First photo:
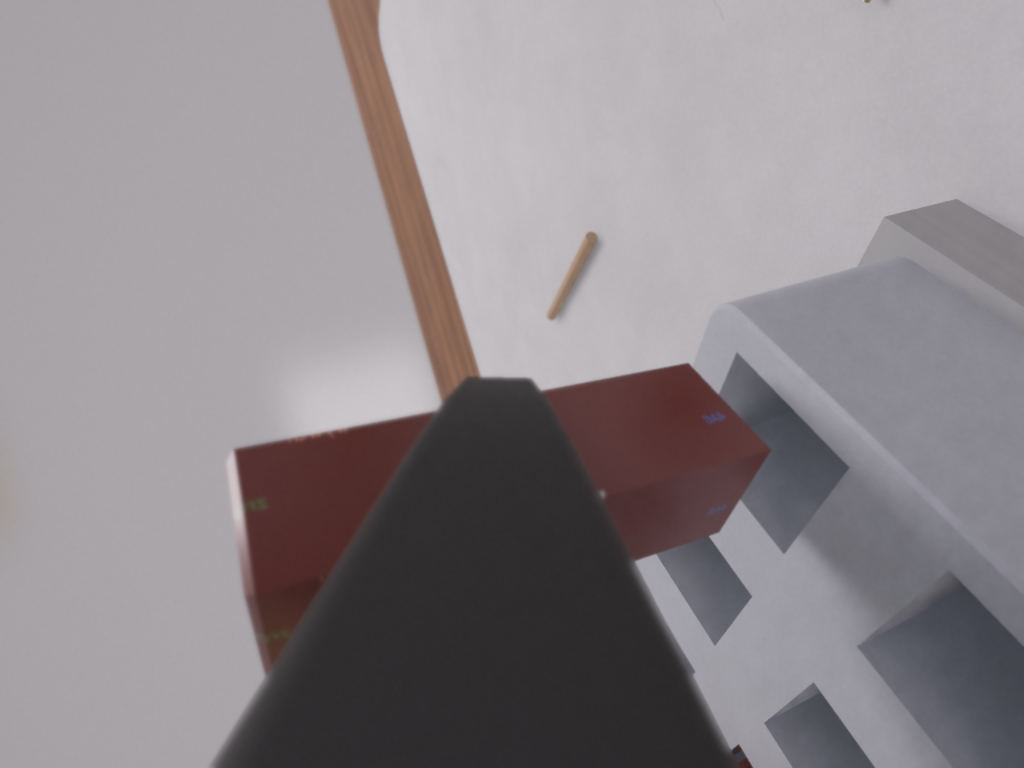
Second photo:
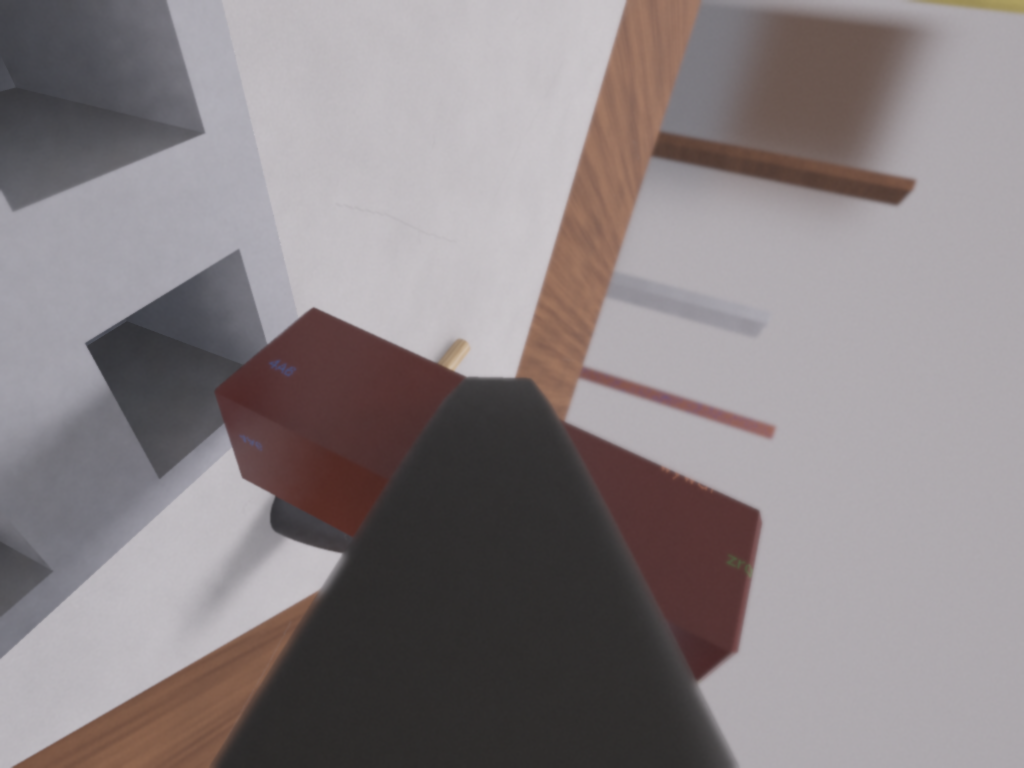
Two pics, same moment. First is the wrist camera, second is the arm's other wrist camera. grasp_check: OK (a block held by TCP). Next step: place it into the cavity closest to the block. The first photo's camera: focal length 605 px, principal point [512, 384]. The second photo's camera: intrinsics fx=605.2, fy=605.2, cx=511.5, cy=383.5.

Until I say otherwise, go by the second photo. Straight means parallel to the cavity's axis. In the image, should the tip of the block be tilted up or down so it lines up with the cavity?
down
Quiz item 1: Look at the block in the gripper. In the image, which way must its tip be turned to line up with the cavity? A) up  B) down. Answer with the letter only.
B
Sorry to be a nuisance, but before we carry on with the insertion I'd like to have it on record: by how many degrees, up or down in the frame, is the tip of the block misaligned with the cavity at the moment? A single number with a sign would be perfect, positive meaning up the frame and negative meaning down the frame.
+5°
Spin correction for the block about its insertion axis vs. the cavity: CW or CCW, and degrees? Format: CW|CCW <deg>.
CW 3
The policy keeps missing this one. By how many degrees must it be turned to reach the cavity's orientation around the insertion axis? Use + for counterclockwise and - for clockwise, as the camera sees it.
-3°
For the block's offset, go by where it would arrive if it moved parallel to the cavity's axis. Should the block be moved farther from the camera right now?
No
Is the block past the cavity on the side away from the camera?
Yes
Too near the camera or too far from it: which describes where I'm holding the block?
Too far from it.
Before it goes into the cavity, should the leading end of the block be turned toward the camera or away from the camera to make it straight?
away
